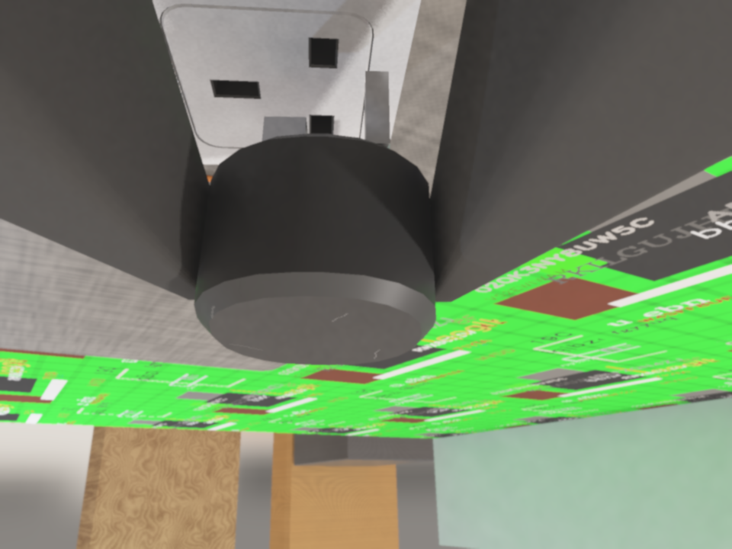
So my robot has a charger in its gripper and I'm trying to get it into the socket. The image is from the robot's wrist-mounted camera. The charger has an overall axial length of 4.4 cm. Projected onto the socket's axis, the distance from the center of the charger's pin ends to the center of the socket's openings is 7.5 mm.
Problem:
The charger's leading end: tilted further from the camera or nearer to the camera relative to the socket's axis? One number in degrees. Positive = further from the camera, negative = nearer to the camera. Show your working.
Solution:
If it were straight, the charger would be seen about 54° from end-on
It's seen about 50° from end-on
Its back end leans 54 - 50 = 4° nearer to the camera, so its leading end points further from the camera
So: +4
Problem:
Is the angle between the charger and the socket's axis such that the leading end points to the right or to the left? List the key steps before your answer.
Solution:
Leading end at (325, 122)
30 mm back along its center line: (320, 260)
If it were straight, that would be at (324, 265)
The difference has a component of 4.9 px to the left
At about 5.76 px/mm, that's 4.9 / 5.76 = 0.9 mm
Its back end leans asin(0.9 / 30) = 2° that way, so its leading end points to the right
So: Right
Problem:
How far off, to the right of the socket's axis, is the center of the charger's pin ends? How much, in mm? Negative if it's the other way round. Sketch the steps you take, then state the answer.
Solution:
Leading end at (325, 122), socket at (274, 91)
Gap along the axis ≈ 7.5 mm
Pushed straight in, it lands at (325, 90)
Its miss has a component of 50.8 px to the right
Scale that way ≈ 5.07 px/mm
Offset = 50.8 / 5.07 = 10.0 mm
So: +10.0
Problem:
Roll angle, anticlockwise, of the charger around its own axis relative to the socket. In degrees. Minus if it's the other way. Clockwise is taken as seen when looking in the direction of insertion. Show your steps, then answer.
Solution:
Across its leading end, its midline runs from (265, 121) to (384, 123)
Matched to the socket, that would run from (265, 118) to (383, 125)
So it's rolled about 3° anticlockwise
So: +3
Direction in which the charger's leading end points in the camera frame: [0.00, -0.91, 0.42]
